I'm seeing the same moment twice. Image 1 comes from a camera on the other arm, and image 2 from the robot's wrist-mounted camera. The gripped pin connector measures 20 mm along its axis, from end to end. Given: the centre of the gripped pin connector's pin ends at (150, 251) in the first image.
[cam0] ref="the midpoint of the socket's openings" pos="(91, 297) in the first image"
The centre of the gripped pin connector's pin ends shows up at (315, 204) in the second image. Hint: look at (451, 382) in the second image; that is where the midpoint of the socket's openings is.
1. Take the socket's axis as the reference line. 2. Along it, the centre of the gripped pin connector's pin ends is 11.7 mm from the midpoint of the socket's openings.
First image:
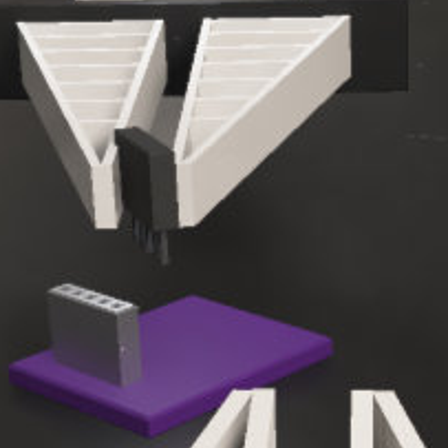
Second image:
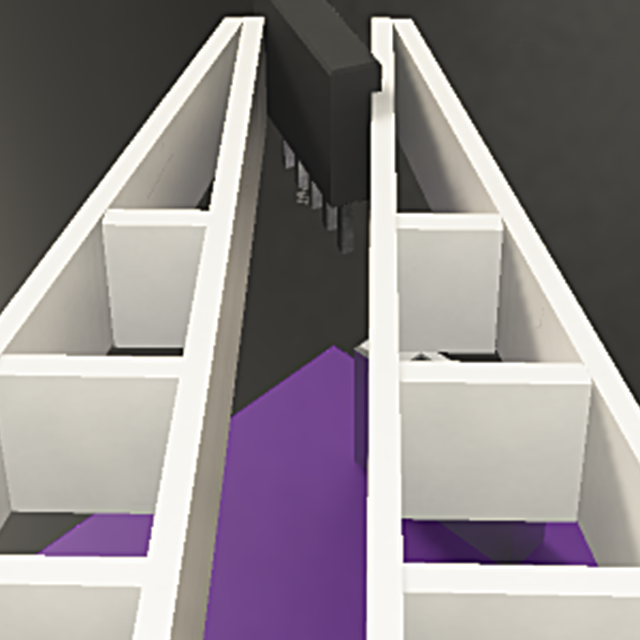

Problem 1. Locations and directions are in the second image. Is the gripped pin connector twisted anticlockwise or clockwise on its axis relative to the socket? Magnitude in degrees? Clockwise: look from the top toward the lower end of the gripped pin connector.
24° clockwise
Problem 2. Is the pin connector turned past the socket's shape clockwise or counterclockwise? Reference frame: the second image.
clockwise
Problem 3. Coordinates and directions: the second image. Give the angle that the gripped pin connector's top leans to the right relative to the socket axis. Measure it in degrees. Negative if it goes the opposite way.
0
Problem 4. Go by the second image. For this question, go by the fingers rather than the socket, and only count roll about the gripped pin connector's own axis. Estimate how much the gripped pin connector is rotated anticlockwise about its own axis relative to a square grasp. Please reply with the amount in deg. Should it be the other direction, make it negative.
24
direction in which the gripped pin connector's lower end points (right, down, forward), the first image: [0.02, 0.91, 0.41]
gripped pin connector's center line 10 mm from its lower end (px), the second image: (314, 111)
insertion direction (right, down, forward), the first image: [0.02, 0.91, 0.41]
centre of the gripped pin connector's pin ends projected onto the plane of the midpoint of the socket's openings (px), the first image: (155, 315)
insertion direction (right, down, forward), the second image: [0.00, 0.87, 0.48]
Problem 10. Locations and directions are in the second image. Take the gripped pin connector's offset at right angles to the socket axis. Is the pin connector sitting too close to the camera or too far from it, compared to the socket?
Too far
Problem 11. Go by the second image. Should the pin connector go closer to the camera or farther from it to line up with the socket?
Closer
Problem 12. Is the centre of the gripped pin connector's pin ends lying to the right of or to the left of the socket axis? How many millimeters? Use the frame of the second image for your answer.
12 mm left
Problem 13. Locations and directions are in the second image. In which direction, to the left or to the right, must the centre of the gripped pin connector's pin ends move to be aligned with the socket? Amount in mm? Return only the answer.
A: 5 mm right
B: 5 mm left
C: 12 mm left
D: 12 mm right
D
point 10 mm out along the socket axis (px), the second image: (455, 294)
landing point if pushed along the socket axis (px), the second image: (317, 305)
